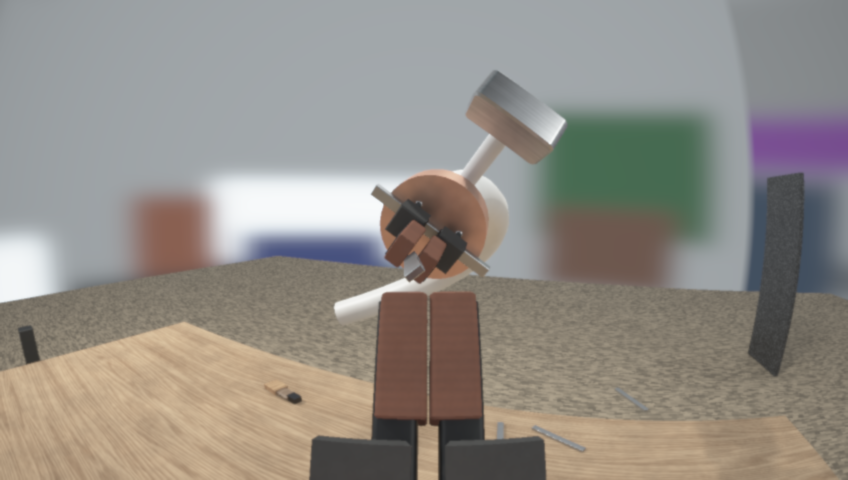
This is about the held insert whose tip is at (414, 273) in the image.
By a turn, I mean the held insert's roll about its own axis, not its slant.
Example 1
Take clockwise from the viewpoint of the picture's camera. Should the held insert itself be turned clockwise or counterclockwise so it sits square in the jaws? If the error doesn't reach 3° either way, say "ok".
counterclockwise

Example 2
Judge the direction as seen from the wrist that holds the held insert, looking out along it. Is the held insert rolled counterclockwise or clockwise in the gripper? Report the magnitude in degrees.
16° counterclockwise

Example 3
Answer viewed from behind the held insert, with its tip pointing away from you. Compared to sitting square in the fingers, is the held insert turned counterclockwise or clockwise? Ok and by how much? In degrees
16° counterclockwise

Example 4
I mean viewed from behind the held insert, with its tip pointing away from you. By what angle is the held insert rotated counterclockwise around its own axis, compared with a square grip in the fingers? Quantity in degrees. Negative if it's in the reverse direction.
16

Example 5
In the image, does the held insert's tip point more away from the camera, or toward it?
toward
